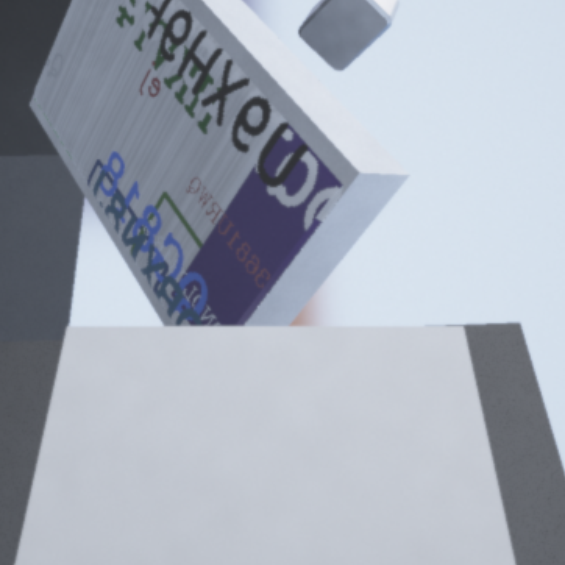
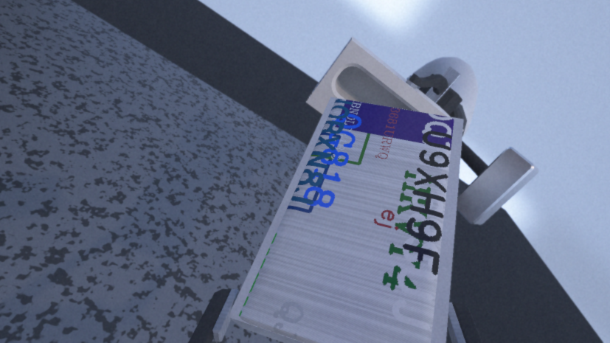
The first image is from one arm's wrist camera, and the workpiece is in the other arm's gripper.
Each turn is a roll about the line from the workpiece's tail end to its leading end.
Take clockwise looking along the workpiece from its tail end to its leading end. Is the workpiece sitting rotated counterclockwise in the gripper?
yes
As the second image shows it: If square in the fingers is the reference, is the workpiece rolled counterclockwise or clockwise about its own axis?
counterclockwise
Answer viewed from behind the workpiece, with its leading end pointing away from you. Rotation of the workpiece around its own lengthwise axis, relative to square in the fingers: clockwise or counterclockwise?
counterclockwise
